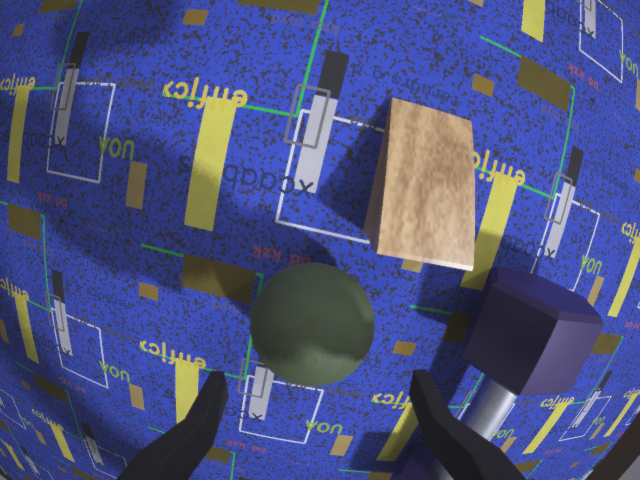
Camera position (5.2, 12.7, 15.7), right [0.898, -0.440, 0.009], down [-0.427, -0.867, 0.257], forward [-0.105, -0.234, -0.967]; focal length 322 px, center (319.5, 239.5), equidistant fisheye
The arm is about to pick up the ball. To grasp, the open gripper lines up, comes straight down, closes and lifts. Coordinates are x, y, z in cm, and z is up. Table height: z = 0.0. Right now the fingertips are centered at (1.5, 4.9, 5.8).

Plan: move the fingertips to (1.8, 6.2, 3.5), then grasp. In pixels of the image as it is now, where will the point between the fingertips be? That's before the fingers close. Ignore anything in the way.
(312, 330)

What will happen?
It's held firmly, and lifts cleanly.
